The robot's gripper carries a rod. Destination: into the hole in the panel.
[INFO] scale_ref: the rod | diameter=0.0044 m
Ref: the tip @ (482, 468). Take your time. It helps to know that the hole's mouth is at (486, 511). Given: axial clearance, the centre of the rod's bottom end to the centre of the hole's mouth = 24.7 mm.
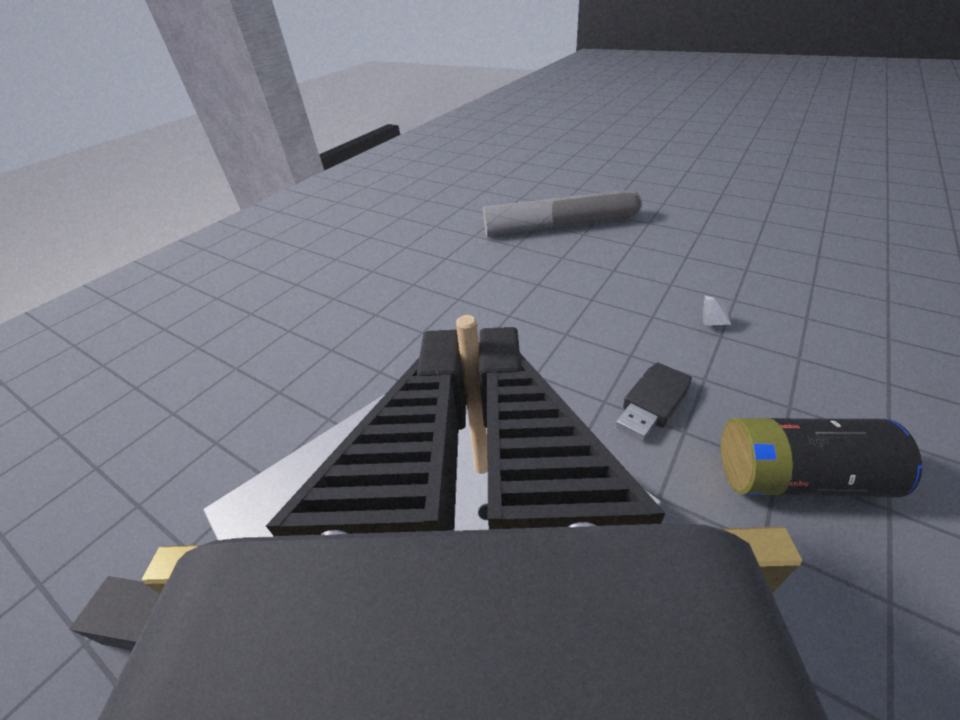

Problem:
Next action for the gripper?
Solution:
It's lined up and straight, so guide it straight in.
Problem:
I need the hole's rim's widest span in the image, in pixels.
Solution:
17 px
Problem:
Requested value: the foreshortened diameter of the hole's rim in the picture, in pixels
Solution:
16 px
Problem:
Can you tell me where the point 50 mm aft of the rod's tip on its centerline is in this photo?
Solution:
(468, 338)
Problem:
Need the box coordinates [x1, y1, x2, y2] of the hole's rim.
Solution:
[478, 503, 495, 519]
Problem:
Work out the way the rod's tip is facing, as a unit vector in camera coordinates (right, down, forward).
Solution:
[0.05, 0.74, 0.67]
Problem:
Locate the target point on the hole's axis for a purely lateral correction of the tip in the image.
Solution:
(481, 469)
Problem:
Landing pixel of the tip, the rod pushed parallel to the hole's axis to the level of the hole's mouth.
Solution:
(487, 510)
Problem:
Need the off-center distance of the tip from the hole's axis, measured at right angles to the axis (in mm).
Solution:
0.4 mm
